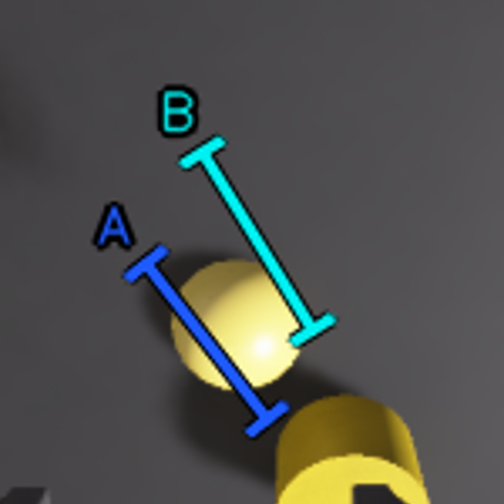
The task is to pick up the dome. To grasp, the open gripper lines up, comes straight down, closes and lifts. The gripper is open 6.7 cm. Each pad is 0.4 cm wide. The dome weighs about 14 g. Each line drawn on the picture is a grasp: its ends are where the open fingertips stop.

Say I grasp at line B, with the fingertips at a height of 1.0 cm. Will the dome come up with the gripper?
No.
